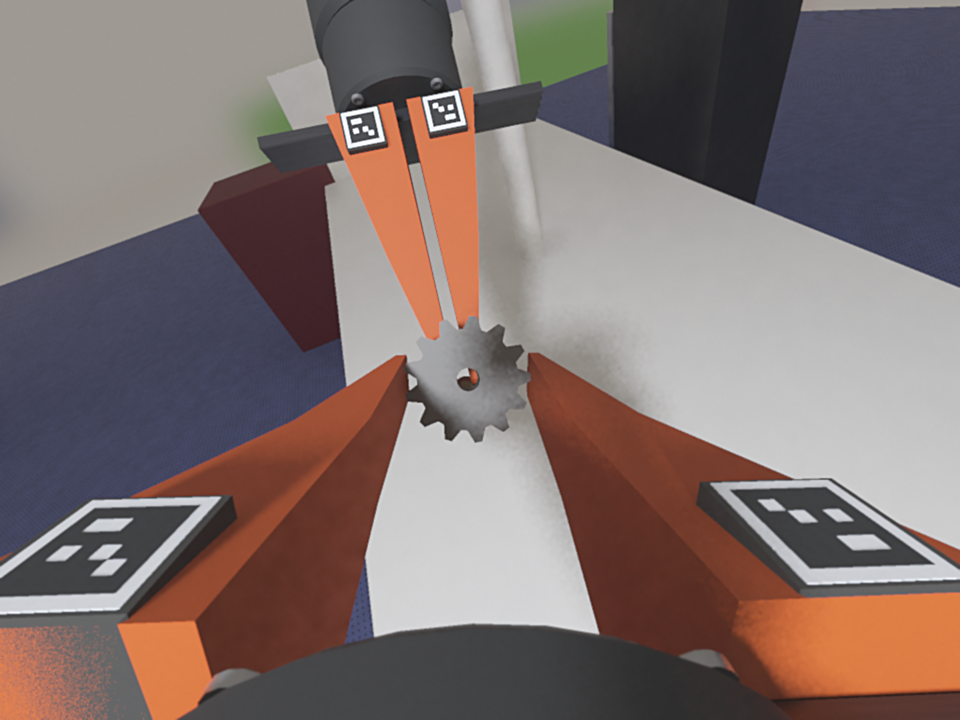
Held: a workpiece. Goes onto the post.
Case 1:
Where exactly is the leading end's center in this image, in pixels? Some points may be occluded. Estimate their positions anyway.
[466, 377]

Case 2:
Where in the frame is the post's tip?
[465, 389]

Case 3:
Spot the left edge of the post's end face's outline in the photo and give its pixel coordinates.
[457, 389]

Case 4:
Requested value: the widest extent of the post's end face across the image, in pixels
16 px

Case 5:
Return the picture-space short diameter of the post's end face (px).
16 px

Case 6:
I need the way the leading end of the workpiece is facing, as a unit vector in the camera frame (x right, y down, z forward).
[-0.09, -0.02, 1.00]

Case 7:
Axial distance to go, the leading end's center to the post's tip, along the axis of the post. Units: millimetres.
Unclear when looking along the axis: roughly 0 to 15 mm. A side view would help.

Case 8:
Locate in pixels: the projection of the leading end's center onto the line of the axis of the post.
[465, 389]

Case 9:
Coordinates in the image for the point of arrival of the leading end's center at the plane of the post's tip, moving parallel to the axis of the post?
[466, 378]

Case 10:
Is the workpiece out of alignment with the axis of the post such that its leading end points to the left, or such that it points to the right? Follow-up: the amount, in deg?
left, 3°

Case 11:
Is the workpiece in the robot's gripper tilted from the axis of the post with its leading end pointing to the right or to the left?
left

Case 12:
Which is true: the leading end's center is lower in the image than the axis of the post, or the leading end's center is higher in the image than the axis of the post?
higher

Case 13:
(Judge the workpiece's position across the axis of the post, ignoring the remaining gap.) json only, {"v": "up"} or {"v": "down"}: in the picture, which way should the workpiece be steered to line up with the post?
{"v": "down"}

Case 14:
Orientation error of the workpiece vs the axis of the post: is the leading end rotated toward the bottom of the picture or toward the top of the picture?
up

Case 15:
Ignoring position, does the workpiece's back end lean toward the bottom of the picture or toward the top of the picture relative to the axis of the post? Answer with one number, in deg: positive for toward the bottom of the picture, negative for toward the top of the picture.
+5
